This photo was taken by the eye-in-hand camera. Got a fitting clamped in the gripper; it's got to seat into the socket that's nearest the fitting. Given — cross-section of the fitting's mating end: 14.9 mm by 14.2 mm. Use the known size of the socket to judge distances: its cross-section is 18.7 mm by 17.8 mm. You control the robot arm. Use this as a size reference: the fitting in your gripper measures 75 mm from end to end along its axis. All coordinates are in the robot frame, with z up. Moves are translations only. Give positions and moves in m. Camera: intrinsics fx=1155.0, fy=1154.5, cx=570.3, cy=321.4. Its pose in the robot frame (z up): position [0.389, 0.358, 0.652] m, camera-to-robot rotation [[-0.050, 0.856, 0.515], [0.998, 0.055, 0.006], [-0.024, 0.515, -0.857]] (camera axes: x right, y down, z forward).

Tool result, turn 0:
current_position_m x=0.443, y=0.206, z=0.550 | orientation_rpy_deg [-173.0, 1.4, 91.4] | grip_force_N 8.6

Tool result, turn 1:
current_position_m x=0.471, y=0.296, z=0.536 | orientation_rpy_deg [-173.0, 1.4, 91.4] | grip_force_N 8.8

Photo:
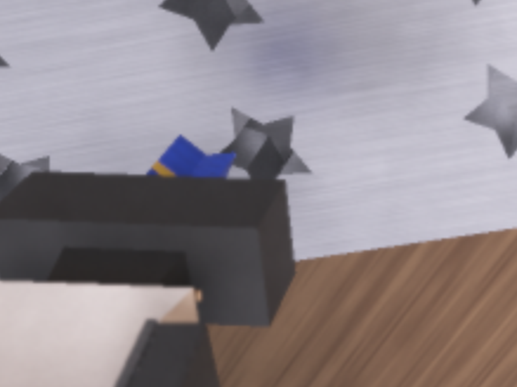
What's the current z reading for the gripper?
0.536 m
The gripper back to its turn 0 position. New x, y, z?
x=0.443, y=0.206, z=0.550
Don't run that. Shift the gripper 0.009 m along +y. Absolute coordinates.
x=0.471, y=0.305, z=0.536
